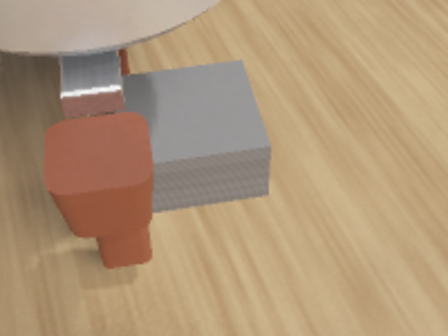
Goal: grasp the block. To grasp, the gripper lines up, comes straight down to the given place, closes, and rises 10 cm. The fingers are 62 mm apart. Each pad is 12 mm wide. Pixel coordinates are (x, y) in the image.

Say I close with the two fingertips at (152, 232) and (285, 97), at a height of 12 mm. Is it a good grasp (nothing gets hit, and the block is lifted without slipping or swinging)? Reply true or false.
false
